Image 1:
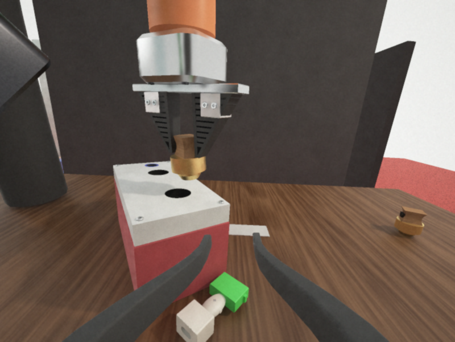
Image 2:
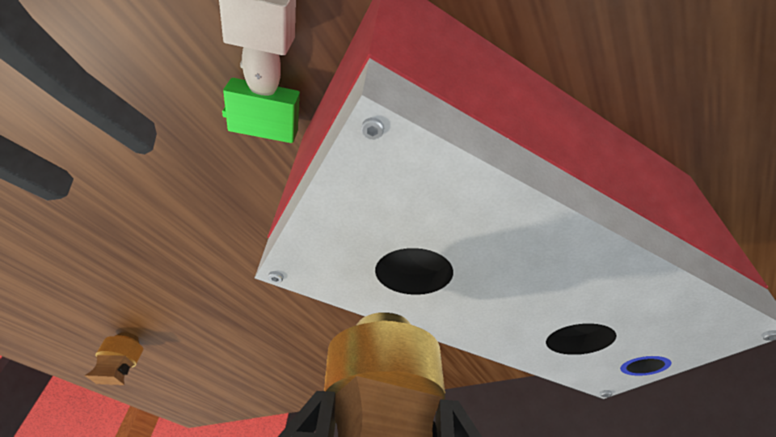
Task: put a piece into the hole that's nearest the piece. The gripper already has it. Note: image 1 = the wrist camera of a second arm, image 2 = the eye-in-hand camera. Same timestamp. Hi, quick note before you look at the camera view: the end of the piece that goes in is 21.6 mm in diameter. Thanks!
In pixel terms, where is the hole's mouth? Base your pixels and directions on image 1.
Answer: [178, 193]

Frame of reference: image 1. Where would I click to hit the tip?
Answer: [190, 177]

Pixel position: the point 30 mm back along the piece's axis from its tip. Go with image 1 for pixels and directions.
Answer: [186, 145]

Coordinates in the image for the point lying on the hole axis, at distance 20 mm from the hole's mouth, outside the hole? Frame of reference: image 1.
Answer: [177, 172]

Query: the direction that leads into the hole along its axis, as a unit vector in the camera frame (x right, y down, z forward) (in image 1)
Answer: [-0.06, 0.95, 0.29]

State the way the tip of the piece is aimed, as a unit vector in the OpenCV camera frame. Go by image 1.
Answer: [0.03, 0.95, 0.30]

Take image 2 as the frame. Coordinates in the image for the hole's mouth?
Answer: [413, 273]

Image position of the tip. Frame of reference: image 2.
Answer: [383, 327]

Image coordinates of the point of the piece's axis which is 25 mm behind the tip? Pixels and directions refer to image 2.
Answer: [384, 415]

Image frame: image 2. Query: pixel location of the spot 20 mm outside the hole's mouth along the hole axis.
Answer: [412, 332]

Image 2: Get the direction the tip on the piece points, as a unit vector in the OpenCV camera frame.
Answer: [-0.02, -0.69, 0.73]

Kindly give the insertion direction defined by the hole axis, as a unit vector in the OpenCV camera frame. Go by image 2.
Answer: [0.06, -0.72, 0.69]

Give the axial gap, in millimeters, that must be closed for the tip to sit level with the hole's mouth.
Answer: 15.0 mm

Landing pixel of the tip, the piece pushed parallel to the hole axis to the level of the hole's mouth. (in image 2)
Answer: [387, 284]

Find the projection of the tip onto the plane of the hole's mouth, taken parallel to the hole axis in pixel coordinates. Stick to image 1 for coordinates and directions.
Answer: [189, 192]

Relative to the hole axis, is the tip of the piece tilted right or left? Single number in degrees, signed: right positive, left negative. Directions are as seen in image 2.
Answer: -4

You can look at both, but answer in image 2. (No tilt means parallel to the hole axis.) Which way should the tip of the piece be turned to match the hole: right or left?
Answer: Right

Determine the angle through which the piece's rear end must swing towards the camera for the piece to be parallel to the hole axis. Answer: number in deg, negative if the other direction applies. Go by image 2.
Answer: -3

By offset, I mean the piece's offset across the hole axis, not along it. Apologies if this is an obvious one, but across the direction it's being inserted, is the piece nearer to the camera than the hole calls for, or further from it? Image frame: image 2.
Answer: further
